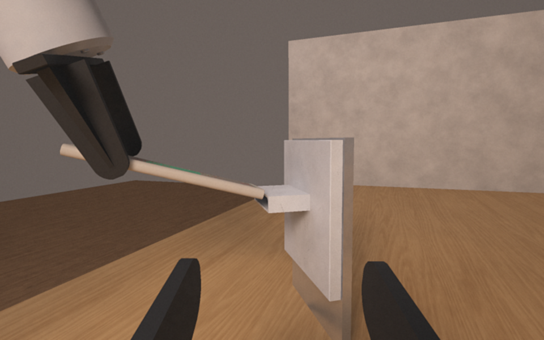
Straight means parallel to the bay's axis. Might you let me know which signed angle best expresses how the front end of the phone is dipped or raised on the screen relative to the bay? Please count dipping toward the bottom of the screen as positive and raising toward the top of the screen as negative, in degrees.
+15°
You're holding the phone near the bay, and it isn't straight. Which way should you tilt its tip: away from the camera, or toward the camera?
toward
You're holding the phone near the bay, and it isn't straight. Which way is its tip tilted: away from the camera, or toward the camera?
away
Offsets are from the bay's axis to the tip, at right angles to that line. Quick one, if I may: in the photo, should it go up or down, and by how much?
Down, 6.1 mm
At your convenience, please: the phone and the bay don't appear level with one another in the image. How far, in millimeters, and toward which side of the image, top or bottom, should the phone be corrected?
Toward the bottom, 6.1 mm
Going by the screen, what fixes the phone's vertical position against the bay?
Bring it lower
